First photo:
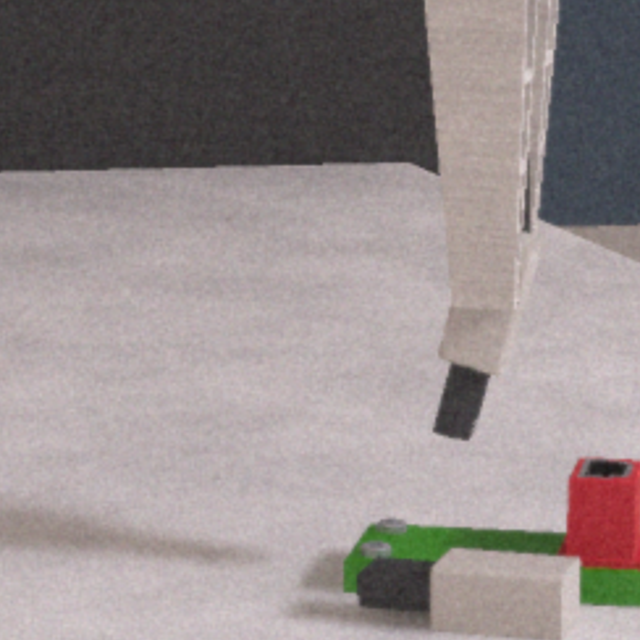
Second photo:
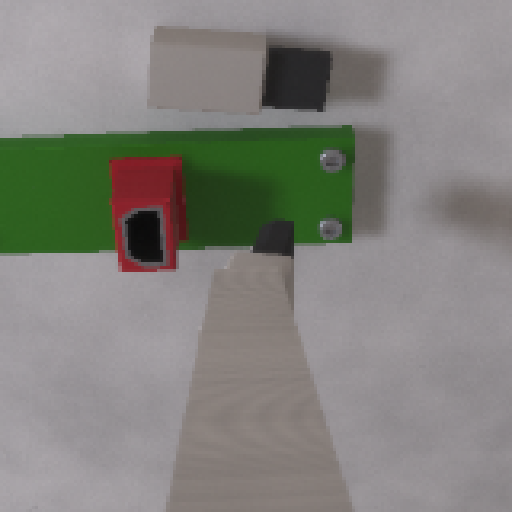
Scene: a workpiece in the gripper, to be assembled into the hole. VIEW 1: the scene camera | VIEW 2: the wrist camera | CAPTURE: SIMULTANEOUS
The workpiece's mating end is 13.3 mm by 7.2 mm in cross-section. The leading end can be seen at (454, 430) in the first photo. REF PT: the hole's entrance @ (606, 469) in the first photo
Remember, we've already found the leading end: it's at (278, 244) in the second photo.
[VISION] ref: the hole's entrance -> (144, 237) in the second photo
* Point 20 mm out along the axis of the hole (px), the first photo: (608, 369)
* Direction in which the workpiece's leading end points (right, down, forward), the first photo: [-0.29, 0.89, 0.36]
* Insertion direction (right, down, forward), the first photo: [-0.03, 0.93, 0.36]
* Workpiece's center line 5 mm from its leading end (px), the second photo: (274, 257)
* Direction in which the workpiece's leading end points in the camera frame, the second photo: [0.16, -0.46, 0.87]
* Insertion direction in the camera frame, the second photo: [-0.10, -0.47, 0.88]
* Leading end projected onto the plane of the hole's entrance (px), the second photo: (276, 228)
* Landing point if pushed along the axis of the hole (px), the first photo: (454, 463)
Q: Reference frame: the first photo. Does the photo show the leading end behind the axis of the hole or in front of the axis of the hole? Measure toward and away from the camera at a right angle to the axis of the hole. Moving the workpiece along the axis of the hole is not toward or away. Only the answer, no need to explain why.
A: Behind
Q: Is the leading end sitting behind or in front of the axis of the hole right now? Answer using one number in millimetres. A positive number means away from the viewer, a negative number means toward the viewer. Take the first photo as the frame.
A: +2.4
